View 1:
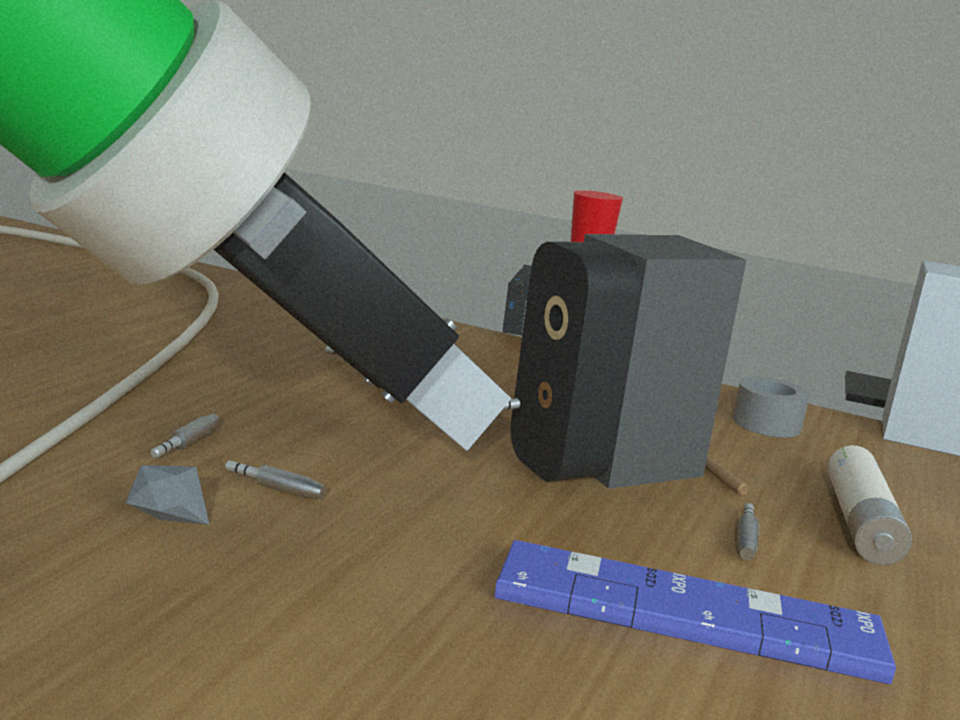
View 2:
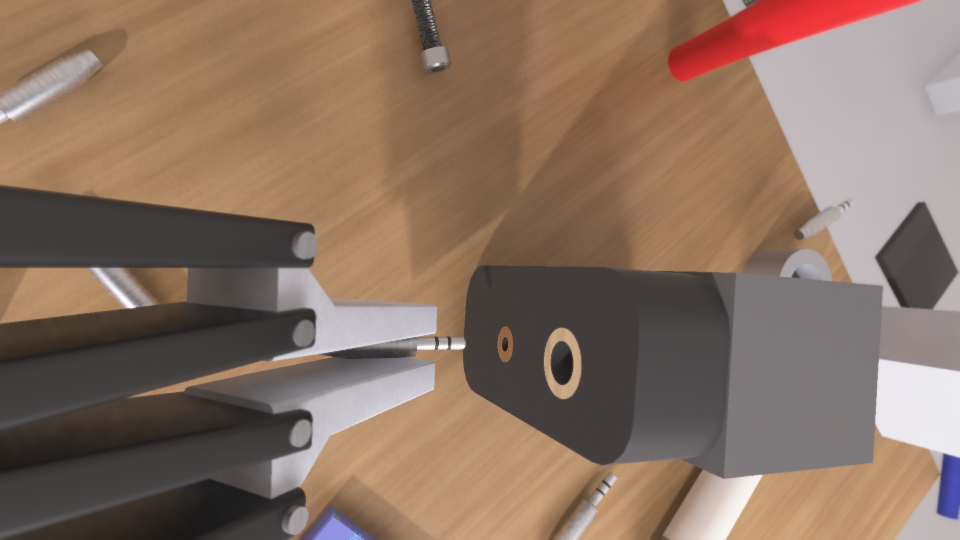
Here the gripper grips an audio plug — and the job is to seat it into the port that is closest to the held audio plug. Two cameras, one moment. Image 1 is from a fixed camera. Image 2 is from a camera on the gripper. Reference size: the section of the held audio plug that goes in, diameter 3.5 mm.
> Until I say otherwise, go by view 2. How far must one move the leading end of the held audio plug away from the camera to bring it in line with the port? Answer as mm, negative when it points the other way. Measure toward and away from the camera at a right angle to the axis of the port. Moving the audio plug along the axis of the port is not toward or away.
-2

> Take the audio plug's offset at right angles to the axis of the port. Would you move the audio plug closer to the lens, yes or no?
Yes

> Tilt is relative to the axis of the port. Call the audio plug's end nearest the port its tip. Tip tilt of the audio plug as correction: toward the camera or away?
As correction, the tip should be tilted 2° away from the camera.

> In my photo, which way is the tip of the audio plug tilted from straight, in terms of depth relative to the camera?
Toward the camera

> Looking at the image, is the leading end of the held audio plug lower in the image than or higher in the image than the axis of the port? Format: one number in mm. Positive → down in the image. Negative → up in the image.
0
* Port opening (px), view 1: (545, 394)
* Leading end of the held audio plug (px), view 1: (518, 403)
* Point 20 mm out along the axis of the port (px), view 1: (497, 398)
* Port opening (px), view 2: (505, 344)
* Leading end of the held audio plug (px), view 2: (464, 342)
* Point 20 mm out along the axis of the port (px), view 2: (435, 343)
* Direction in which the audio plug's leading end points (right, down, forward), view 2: [0.93, 0.03, 0.36]
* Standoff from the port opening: 11 mm
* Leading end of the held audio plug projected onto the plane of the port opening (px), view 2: (501, 343)
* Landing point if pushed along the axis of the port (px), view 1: (544, 401)
